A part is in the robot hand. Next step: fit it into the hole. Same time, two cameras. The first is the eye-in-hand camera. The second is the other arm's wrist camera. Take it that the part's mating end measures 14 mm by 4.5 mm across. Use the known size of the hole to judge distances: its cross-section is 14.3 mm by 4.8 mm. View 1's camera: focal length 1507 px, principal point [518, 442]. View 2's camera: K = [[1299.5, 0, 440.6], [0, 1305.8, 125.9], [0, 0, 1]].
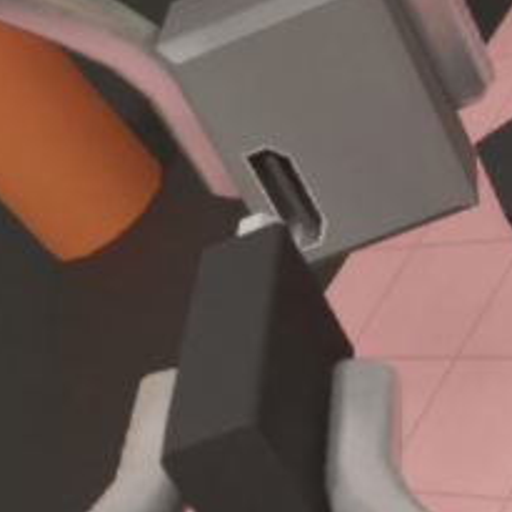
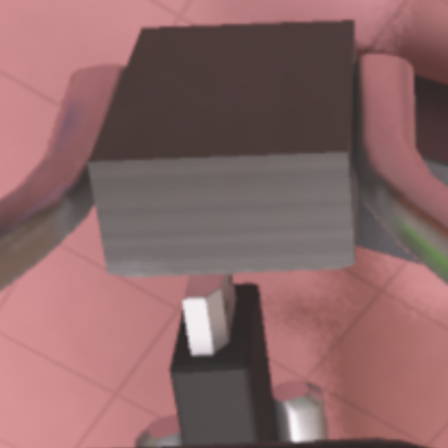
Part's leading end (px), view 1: [286, 261]
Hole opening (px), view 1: [289, 197]
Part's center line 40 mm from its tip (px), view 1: [259, 471]
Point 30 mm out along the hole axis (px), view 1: [268, 332]
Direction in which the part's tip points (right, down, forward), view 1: [-0.06, -0.60, 0.80]
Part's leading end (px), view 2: [207, 266]
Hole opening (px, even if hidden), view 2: [192, 179]
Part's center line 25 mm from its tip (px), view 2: [230, 416]
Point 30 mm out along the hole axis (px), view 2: [217, 369]
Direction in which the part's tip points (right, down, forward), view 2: [-0.04, -0.88, -0.47]
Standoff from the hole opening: 13.8 mm
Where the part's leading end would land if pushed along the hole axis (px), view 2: [195, 175]
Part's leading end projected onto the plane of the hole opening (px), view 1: [294, 203]
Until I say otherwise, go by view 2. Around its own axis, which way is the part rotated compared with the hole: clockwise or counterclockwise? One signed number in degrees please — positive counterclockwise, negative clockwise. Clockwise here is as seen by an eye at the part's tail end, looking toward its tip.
0
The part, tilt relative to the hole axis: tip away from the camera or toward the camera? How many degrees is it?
Away, 1°
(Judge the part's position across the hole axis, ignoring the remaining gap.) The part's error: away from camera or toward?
Away from the camera.
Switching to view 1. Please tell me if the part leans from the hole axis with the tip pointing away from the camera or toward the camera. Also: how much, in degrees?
Away, 1°
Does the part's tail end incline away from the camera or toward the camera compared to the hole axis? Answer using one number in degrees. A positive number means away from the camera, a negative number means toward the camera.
-1
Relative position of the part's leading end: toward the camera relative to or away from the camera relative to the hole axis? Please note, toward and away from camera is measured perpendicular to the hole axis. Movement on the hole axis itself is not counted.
Away
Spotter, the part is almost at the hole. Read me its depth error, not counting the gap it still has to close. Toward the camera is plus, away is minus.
-0.7 mm
